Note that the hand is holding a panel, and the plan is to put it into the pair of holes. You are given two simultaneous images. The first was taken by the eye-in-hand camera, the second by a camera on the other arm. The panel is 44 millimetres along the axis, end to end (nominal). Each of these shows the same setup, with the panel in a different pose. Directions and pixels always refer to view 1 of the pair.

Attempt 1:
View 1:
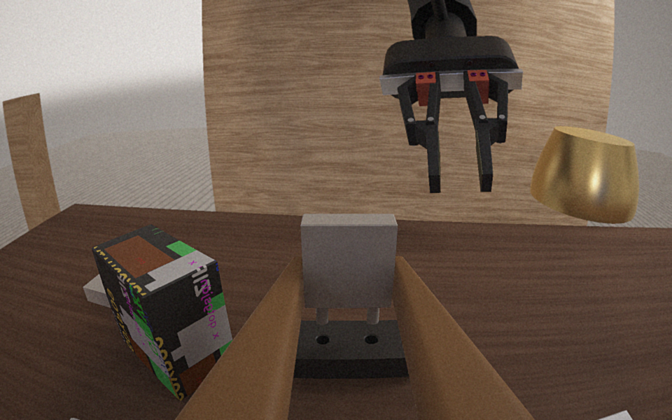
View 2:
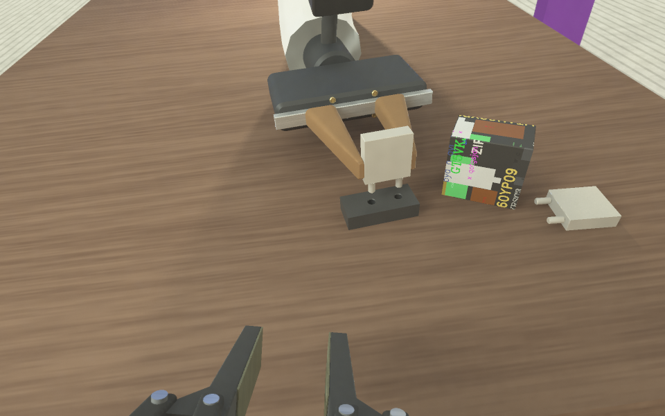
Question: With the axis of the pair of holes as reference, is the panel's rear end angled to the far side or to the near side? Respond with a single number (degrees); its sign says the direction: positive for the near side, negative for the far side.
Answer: 0.0
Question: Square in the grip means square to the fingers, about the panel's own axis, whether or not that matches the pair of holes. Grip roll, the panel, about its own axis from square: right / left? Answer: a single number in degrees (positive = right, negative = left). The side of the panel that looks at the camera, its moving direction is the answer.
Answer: 0.0
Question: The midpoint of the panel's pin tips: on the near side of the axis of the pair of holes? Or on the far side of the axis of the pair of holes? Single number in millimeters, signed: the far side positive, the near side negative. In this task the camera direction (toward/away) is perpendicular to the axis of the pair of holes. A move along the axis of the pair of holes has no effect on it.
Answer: 0.0
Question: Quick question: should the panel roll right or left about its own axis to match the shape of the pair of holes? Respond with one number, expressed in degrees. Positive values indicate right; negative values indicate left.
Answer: 0.0
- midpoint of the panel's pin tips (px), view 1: [347, 322]

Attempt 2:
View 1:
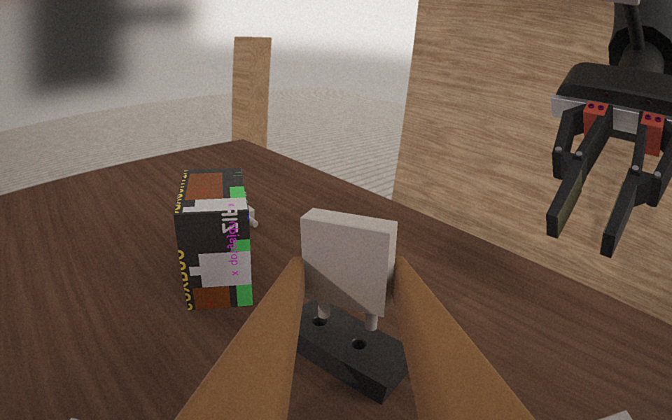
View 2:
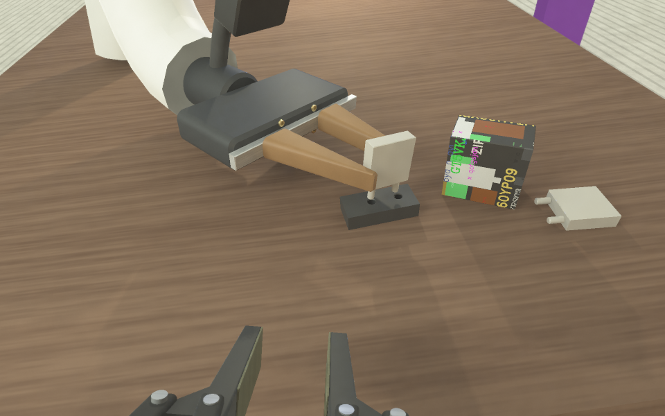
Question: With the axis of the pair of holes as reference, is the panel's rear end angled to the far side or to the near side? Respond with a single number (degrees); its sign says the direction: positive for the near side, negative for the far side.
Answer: -2.8
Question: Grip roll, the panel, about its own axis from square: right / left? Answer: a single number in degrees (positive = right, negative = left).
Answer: -22.9
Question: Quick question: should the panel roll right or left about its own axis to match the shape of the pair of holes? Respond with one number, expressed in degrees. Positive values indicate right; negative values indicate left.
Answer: -13.9
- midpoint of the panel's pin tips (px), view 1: [346, 322]

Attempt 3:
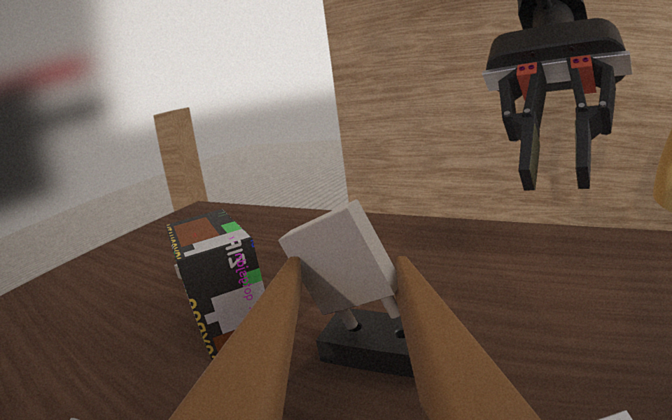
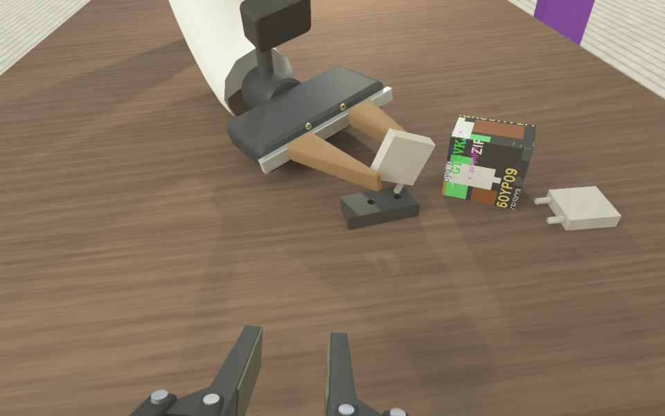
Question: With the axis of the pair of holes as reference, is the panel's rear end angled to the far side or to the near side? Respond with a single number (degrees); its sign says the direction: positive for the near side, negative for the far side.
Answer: -10.0
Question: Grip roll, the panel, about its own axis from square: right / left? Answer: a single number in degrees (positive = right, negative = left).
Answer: -26.3
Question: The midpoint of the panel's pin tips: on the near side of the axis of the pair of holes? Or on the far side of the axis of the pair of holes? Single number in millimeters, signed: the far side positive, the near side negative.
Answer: -2.0
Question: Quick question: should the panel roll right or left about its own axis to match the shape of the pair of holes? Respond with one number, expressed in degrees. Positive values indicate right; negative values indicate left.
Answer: -0.8
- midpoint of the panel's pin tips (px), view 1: [374, 321]
